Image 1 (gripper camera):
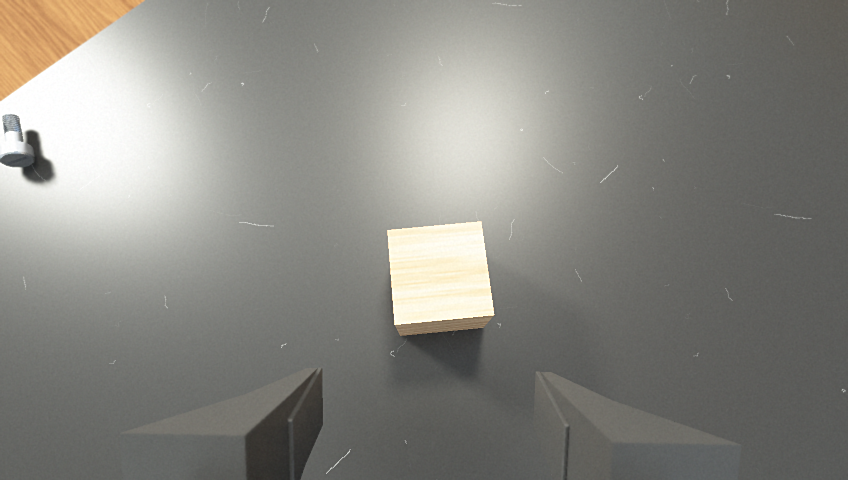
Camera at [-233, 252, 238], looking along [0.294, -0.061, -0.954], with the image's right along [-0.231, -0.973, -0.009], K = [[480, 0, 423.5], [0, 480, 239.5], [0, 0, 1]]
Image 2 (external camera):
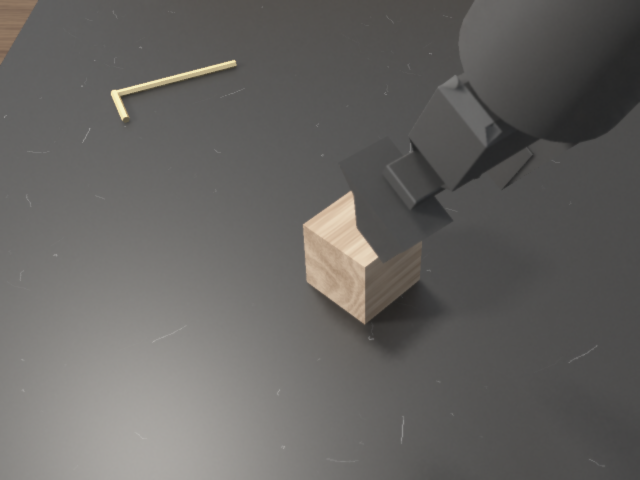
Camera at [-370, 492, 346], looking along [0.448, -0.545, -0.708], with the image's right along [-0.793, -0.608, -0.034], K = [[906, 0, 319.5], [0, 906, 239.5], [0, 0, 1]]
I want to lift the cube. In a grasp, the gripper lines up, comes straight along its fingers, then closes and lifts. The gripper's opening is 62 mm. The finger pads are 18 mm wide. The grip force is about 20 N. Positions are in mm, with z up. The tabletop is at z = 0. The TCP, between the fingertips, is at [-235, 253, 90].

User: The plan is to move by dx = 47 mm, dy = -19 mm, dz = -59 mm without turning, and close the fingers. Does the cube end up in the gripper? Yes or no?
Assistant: Yes

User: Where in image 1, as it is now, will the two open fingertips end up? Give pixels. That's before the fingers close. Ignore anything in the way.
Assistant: [375, 276] and [515, 278]

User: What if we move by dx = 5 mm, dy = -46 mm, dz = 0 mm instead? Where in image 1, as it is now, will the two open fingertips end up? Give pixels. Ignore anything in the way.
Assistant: [469, 343] and [675, 346]

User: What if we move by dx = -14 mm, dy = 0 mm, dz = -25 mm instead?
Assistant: [346, 439] and [531, 442]

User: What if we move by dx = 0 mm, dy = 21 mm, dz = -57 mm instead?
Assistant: [301, 407] and [454, 409]
